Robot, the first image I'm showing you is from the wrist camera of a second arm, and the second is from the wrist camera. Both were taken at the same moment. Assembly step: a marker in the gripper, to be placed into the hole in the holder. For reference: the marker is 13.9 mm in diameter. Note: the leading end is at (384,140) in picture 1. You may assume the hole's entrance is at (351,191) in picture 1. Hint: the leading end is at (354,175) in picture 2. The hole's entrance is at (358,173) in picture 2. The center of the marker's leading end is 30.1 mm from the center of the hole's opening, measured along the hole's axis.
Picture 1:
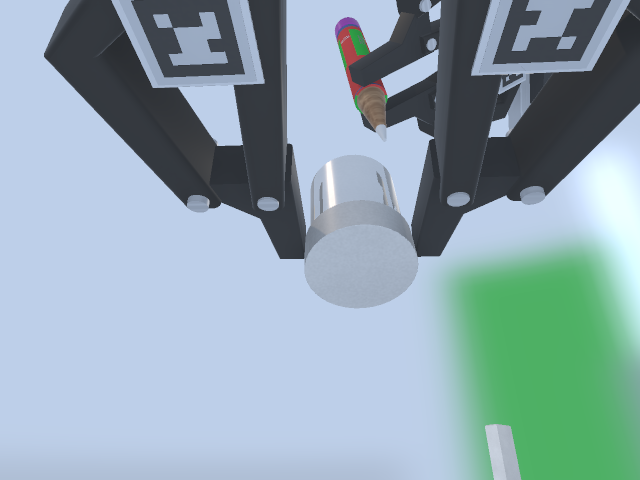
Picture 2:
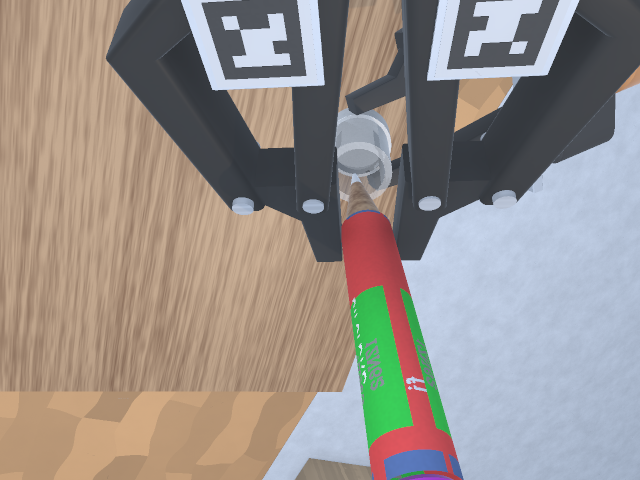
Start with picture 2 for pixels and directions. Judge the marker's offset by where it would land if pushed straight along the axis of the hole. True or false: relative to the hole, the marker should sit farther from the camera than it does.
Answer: True

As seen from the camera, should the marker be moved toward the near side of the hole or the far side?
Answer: far
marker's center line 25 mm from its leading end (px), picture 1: (373,107)
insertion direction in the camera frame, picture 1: [0.01, 0.63, -0.77]
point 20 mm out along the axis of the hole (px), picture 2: (358,198)

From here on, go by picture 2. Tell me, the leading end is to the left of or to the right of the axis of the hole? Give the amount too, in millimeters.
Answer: 1 mm left

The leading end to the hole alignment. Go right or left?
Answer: right
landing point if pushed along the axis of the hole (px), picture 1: (396,184)

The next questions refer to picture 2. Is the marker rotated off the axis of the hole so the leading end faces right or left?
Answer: left

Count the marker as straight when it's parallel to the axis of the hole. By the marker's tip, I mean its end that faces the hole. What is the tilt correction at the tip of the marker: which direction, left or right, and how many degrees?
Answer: Right, 5°

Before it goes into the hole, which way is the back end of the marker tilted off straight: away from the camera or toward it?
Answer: The back end is tilted 3° away from the camera.

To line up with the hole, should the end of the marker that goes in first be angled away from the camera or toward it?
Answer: away
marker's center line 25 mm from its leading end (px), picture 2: (363,217)
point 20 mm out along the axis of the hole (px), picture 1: (348,160)
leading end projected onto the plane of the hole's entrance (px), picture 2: (354,139)
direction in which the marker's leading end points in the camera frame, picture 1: [0.08, 0.69, -0.72]
